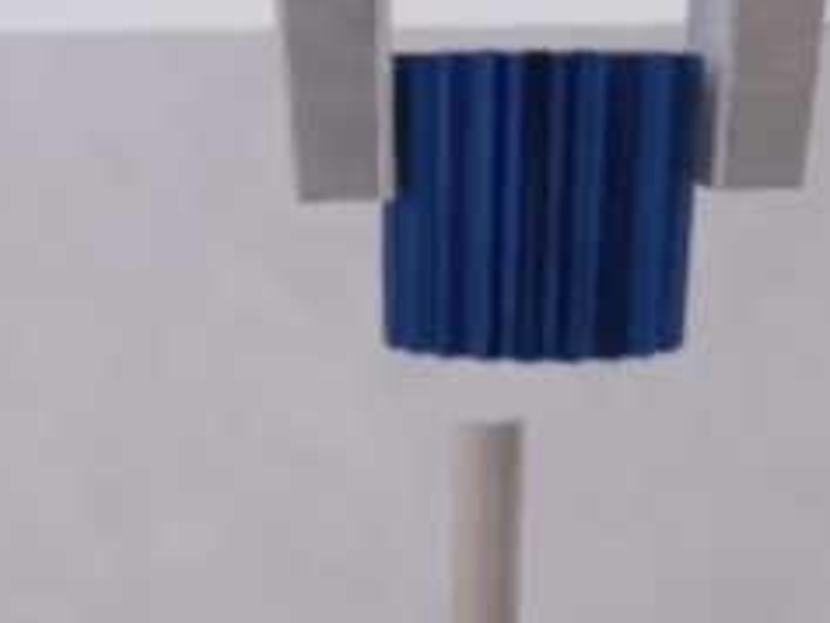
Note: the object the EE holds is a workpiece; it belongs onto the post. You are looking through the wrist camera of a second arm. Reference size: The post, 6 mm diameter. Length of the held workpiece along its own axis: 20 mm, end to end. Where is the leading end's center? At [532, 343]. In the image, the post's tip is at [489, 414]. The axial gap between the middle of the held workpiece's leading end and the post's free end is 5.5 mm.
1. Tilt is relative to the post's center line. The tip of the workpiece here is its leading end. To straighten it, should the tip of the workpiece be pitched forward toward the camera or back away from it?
The tip should be pitched back away from the camera.
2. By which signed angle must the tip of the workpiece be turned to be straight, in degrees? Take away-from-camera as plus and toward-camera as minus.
+3°
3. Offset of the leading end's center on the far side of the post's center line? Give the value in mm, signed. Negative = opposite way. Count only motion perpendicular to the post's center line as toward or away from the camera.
0.7
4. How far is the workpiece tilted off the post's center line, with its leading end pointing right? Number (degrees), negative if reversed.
0
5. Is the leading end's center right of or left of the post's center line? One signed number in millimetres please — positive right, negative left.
3.3
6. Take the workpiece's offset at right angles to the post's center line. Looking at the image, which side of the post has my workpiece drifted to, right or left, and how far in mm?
Right, 3.3 mm
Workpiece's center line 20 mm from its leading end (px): [541, 61]
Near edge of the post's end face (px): [488, 422]
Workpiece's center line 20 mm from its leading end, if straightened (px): [542, 60]
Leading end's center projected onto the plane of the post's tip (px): [530, 413]
